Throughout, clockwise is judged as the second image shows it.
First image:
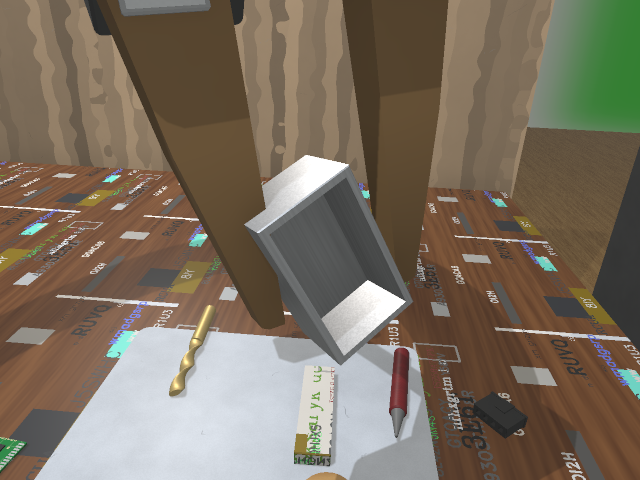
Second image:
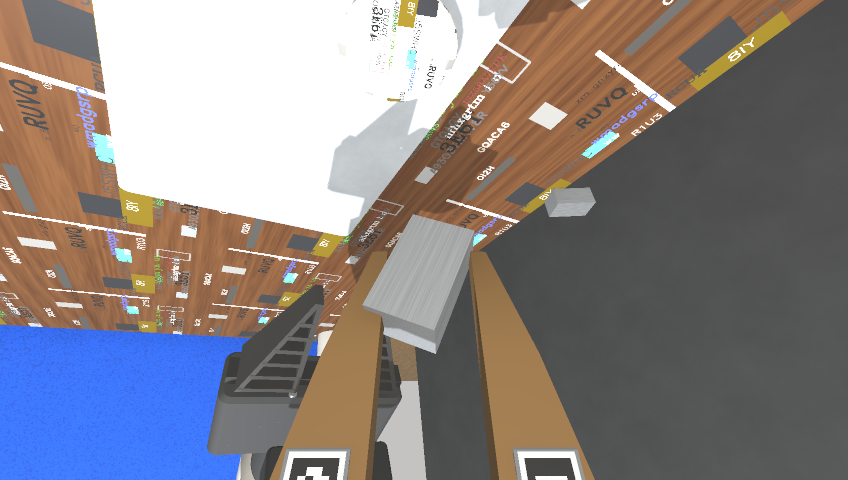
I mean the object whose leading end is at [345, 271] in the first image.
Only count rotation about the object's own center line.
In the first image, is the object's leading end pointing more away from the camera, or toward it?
Toward

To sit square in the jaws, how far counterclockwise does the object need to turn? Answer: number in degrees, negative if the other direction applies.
22
